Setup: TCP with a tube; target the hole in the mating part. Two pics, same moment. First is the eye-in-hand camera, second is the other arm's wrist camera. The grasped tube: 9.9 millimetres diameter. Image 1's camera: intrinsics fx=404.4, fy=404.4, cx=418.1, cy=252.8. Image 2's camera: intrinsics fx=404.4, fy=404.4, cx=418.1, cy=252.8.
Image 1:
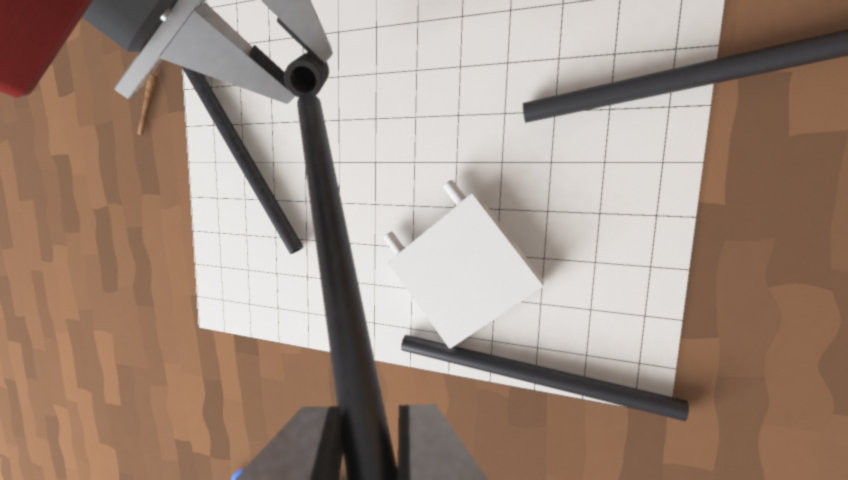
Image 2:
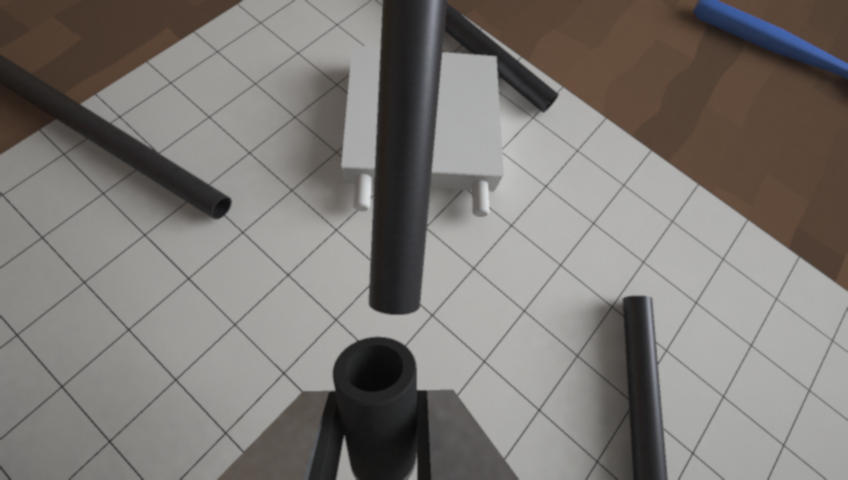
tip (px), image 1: [309, 104]
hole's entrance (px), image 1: [303, 79]
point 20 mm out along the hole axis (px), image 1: [295, 87]
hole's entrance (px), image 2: [374, 367]
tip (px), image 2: [394, 303]
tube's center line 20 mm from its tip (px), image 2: [401, 199]
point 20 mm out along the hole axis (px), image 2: [366, 286]
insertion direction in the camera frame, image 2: [0.00, 0.80, 0.60]
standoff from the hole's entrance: 0.89 cm
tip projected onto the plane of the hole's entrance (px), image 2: [395, 335]
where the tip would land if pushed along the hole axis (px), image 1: [311, 100]

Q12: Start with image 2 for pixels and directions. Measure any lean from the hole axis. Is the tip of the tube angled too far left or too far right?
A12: Too far left

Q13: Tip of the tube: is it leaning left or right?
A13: Left.

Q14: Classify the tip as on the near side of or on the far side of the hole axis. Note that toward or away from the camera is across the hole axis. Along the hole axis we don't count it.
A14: far side

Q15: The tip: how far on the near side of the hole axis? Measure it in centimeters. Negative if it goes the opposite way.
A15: -0.73

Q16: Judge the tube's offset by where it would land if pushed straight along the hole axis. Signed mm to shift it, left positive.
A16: 4.5 mm

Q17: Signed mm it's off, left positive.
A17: -4.5 mm

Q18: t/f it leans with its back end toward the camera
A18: false

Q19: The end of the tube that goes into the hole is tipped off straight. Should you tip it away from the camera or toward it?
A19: away
